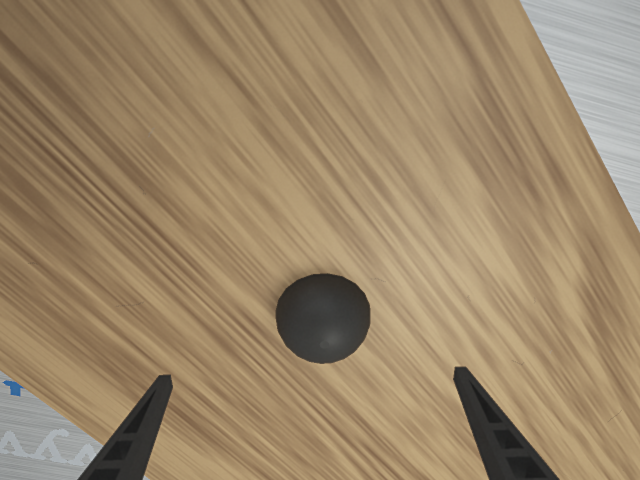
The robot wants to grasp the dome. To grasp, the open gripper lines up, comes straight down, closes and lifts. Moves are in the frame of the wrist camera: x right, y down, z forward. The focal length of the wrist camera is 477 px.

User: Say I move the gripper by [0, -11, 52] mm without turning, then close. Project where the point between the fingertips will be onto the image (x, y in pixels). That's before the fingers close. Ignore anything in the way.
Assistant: [315, 322]

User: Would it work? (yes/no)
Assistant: yes
